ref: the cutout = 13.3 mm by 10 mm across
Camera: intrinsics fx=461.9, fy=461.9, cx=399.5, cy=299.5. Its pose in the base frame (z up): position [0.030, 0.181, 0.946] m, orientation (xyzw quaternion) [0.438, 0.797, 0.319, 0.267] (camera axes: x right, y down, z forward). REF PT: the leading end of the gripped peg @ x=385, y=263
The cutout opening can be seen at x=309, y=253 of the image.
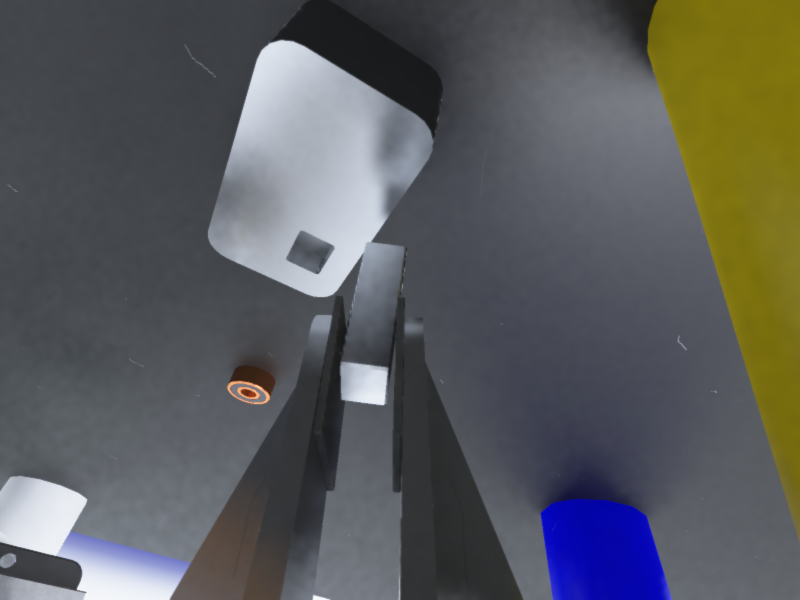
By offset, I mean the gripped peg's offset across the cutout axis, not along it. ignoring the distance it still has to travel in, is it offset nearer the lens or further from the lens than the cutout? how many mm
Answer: nearer the lens, 16.6 mm

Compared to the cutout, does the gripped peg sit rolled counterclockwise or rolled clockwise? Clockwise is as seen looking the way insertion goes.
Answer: counterclockwise

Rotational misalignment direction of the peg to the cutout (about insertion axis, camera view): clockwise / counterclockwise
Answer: counterclockwise

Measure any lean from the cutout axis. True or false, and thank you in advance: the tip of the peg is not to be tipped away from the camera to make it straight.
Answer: True

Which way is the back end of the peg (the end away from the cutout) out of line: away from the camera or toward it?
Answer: Toward it

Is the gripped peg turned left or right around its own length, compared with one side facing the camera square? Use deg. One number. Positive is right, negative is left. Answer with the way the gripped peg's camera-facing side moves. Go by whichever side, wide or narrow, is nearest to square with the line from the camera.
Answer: -4

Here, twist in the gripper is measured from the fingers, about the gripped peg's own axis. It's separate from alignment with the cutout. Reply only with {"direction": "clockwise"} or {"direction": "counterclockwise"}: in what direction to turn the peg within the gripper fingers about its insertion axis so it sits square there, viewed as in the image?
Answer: {"direction": "counterclockwise"}

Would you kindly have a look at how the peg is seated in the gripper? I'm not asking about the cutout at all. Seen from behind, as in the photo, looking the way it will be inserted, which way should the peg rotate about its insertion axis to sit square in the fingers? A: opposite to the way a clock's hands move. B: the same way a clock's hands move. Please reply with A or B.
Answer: A

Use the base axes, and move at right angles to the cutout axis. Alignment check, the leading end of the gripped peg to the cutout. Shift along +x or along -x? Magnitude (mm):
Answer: +x, 19.7 mm

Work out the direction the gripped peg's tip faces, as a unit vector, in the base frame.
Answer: [0.05, -0.03, -1.00]

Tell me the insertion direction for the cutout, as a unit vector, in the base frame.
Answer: [0.00, 0.00, -1.00]

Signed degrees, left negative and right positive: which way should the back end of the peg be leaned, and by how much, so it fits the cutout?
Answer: -2°

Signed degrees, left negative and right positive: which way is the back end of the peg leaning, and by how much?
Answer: +2°
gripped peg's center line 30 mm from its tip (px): x=366, y=369
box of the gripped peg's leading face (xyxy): [366, 242, 405, 283]
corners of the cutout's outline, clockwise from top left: x=300, y=229, x=335, y=246, x=318, y=275, x=285, y=259
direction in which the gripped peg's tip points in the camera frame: [0.10, -0.73, 0.68]
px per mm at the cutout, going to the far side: 2.5
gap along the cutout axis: 11.0 mm
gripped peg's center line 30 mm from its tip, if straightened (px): x=358, y=371
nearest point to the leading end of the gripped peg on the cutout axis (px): x=298, y=282
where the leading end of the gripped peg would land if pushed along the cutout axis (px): x=392, y=232
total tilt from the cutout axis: 3 degrees
